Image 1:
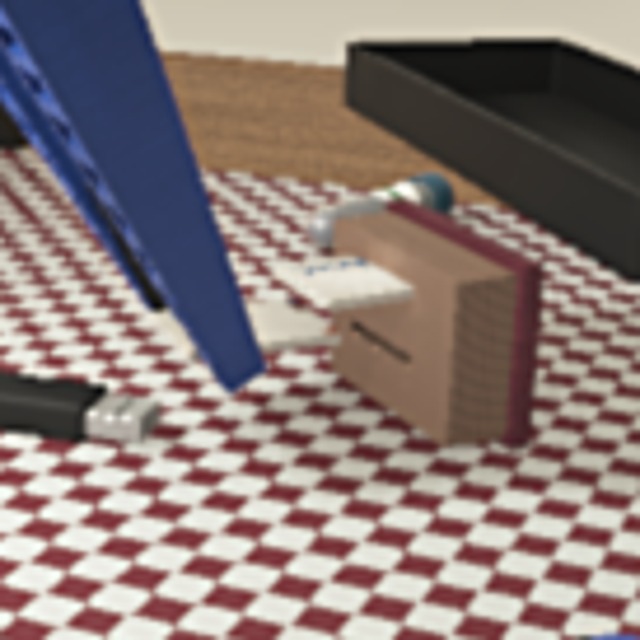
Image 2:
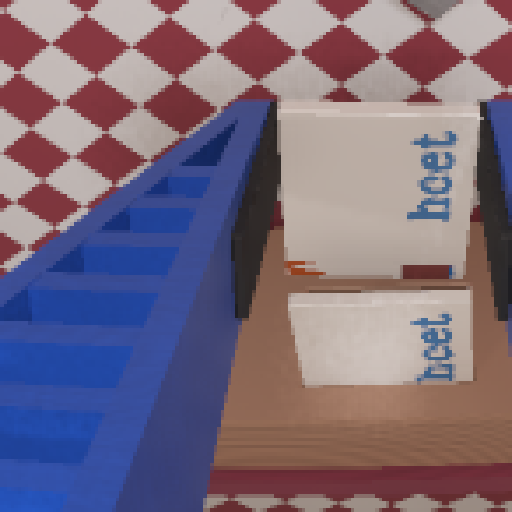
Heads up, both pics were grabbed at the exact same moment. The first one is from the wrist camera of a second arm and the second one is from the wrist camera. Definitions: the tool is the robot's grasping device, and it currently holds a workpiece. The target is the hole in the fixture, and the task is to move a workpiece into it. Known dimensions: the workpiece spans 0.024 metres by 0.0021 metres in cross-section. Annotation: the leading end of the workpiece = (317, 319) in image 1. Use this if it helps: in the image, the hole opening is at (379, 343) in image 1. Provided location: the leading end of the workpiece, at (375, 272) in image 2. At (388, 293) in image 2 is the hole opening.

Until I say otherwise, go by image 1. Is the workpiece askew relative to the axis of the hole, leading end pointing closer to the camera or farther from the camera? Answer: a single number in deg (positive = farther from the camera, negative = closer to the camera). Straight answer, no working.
-4
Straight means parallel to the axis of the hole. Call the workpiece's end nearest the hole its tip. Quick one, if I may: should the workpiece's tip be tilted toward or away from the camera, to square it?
Away
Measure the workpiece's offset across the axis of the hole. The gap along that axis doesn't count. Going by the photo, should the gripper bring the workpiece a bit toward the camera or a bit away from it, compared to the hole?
A bit away from the camera, 4 mm.
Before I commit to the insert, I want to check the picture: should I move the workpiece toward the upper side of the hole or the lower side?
Move it toward the lower side in the picture.
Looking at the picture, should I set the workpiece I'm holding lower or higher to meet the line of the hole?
lower
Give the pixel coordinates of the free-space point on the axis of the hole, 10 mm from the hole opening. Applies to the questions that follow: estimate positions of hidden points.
(337, 349)
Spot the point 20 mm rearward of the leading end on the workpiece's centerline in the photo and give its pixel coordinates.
(225, 330)
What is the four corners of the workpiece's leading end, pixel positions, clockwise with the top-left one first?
(295, 297), (341, 333), (341, 343), (294, 306)
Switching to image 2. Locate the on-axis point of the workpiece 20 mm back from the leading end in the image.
(377, 175)
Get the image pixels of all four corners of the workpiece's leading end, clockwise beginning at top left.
(287, 263), (462, 267), (463, 280), (286, 276)
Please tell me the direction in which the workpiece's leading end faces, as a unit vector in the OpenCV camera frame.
[-0.03, 0.77, 0.64]
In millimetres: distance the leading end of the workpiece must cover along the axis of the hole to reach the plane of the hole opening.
15 mm
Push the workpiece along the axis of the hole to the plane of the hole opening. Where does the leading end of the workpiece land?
(382, 336)
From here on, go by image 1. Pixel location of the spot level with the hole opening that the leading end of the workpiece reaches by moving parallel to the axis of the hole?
(382, 310)
